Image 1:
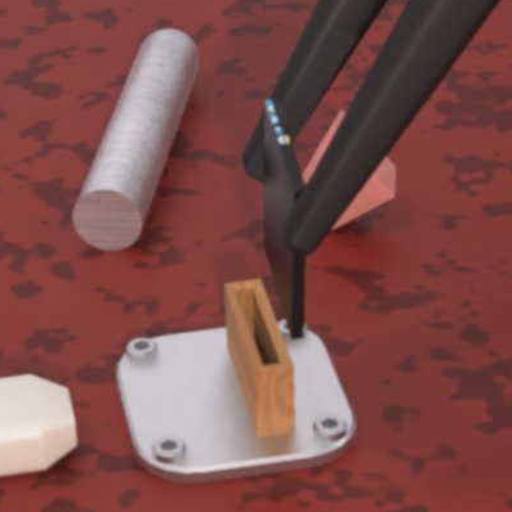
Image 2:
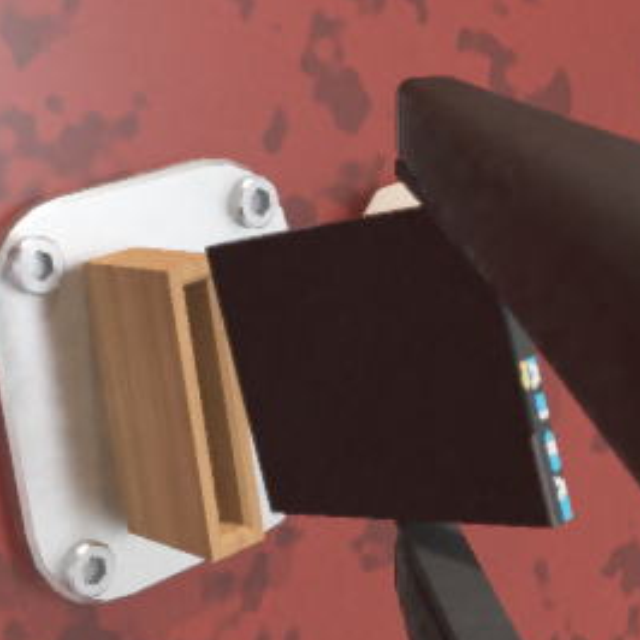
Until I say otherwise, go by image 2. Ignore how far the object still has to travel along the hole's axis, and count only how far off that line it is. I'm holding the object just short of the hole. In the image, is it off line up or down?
up

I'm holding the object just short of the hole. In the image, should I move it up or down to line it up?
down

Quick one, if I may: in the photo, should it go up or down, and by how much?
Down, 3.3 mm

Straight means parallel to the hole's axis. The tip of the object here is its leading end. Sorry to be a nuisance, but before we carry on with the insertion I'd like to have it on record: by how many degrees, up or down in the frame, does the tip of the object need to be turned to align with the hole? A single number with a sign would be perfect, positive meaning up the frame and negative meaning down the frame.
+9°

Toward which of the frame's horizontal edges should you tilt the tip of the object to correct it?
Toward the top edge

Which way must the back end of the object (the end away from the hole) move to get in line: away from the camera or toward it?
Away from the camera

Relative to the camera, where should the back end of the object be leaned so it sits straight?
Away from the camera

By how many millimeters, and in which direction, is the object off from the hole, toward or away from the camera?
5.6 mm toward the camera

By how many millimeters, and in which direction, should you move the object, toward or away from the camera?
5.6 mm away from the camera

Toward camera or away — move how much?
5.6 mm away from the camera.
